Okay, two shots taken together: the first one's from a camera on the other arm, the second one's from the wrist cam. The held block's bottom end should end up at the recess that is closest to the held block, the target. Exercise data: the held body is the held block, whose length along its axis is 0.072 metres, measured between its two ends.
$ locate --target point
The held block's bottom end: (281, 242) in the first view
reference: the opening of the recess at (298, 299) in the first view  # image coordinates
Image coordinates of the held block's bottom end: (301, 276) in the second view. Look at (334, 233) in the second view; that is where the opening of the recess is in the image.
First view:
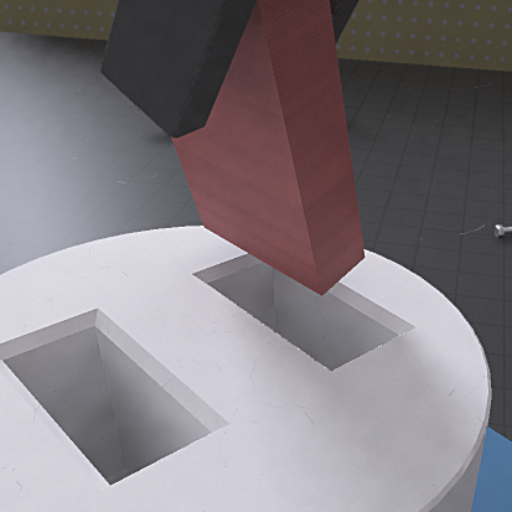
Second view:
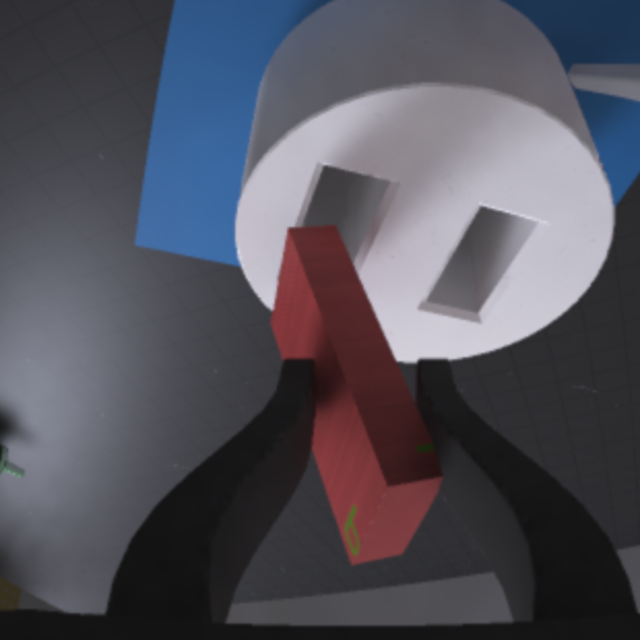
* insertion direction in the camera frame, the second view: [0.00, -0.79, 0.61]
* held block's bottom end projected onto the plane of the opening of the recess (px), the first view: (282, 267)
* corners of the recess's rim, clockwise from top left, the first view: (205, 274), (272, 249), (400, 326), (331, 361)
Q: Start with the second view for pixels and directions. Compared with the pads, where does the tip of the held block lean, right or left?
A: left
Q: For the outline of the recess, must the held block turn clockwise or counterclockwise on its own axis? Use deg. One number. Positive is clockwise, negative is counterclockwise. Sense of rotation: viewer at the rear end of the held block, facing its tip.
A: 5
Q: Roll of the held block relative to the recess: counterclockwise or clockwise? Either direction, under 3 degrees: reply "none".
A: counterclockwise
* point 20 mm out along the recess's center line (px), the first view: (297, 200)
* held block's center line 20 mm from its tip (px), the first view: (259, 158)
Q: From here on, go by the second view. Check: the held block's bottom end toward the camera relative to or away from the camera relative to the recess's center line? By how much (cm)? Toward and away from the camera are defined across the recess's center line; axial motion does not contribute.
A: 1.02 cm away
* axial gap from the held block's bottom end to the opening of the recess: 0.57 cm
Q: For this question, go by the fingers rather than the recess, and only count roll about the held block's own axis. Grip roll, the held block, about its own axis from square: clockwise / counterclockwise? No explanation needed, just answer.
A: clockwise
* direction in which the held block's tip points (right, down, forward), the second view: [-0.31, -0.75, 0.58]
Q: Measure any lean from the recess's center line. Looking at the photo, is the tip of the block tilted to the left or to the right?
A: To the left.
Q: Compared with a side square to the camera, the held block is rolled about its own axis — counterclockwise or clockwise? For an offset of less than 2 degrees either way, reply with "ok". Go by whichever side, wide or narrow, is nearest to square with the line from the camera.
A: clockwise
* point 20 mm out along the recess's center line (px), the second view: (333, 292)
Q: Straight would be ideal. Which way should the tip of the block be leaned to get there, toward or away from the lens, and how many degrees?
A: Toward the lens, 2°
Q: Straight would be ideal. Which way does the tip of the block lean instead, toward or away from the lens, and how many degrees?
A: Away from the lens, 2°
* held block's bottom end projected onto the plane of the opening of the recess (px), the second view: (302, 260)
